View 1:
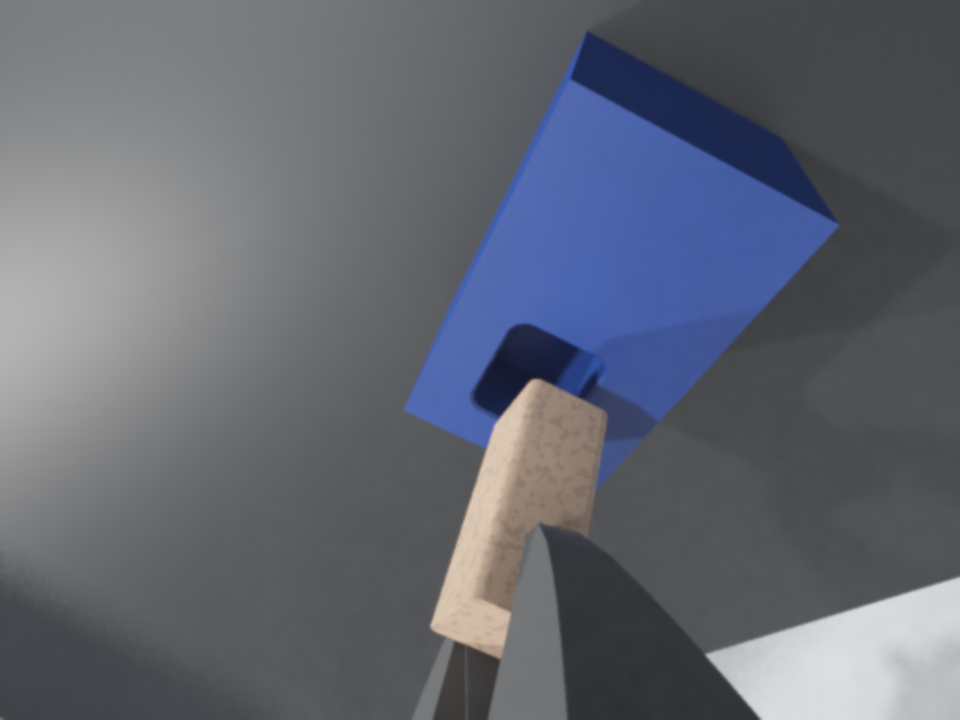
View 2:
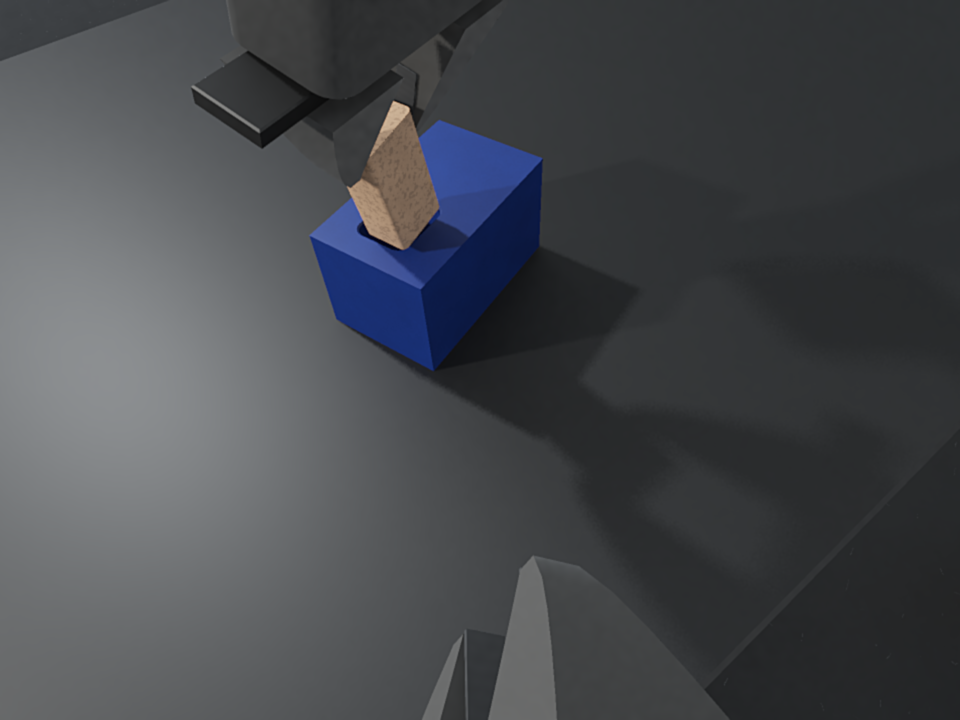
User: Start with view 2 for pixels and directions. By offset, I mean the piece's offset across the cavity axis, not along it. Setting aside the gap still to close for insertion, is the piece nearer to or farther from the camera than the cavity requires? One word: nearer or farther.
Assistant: nearer

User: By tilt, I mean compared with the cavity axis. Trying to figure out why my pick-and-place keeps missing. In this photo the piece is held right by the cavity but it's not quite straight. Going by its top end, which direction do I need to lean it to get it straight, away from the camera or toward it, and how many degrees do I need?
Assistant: Away from the camera, 9°

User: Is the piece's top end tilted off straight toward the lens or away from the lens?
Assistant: Toward the lens, 9 degrees.

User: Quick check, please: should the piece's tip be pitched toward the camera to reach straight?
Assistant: Yes

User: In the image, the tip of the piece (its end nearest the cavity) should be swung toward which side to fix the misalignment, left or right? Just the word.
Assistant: left

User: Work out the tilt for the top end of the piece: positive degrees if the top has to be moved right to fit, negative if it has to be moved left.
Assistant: +8°

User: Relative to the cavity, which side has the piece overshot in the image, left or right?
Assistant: Right

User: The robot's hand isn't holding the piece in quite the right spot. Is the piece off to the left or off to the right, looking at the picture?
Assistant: It's off to the right.
